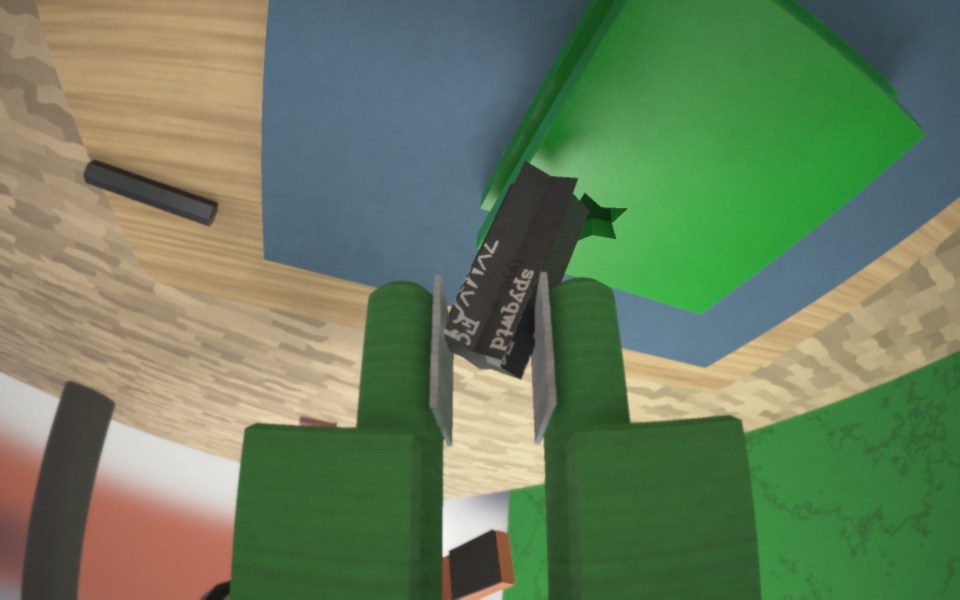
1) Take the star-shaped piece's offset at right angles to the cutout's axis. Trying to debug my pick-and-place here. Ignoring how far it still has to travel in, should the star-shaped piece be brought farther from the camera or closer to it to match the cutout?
Farther

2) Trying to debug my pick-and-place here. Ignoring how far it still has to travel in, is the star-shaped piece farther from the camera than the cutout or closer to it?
Closer

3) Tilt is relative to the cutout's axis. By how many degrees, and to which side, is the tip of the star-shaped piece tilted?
21° to the right

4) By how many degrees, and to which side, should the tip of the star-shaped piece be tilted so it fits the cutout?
21° to the left

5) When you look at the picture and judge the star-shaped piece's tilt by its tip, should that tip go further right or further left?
The tip should go further left.

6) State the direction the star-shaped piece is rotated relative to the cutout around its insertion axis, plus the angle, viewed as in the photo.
counterclockwise, 21°

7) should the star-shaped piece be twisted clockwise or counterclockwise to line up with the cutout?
clockwise

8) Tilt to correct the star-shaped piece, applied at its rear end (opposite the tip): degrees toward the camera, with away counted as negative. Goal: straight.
10°

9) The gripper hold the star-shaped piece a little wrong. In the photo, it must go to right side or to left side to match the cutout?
Right side

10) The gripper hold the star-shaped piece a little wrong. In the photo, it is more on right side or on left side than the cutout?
Left side

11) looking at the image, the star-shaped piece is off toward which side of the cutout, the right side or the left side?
the left side
